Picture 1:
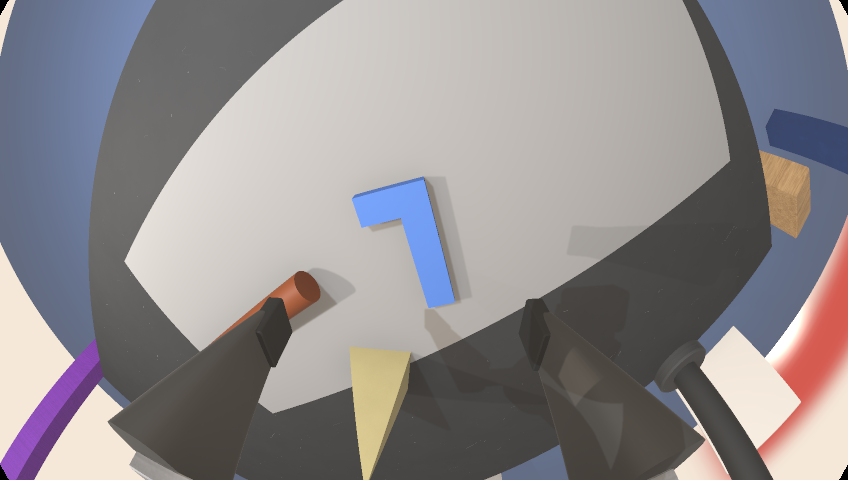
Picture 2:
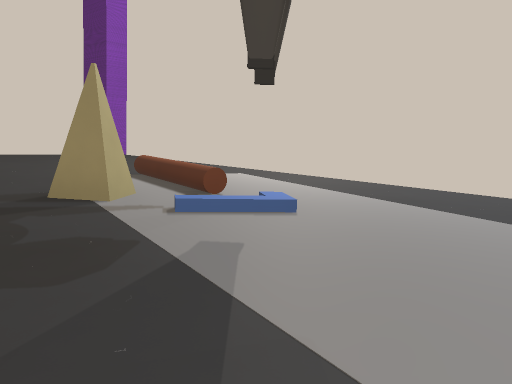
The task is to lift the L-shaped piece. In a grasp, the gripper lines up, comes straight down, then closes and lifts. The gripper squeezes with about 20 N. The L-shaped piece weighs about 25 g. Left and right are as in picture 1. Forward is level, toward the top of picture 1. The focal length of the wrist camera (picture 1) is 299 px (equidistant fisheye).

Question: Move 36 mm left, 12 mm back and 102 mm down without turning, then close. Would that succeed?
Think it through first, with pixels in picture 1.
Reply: Open fingertips: [299, 240] and [426, 240]
Their height above the table: 5 mm
Way in: a finger hits the L-shaped piece at [435, 231].
Answer: No

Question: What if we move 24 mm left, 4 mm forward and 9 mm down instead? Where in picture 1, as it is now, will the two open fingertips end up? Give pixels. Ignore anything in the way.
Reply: [248, 292] and [461, 297]

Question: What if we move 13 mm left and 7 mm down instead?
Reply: [268, 303] and [487, 308]

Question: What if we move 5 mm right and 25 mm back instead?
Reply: [311, 358] and [521, 358]

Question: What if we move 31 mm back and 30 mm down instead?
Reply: [321, 326] and [496, 327]

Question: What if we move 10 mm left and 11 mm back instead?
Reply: [274, 334] and [493, 340]

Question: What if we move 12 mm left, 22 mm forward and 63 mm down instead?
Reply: [303, 213] and [471, 212]

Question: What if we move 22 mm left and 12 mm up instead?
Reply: [232, 329] and [472, 341]

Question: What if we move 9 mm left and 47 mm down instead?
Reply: [305, 261] and [480, 261]
